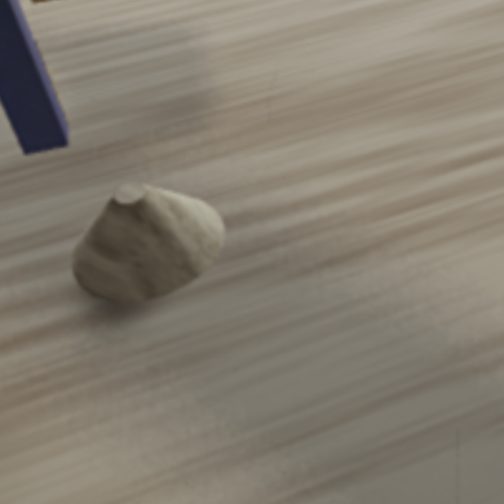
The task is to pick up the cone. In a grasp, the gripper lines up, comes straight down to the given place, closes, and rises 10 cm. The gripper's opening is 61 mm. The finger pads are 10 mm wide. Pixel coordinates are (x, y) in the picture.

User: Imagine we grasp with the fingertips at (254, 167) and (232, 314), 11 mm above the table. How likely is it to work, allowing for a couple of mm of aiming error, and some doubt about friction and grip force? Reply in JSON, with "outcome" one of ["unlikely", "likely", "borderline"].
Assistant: {"outcome": "unlikely"}
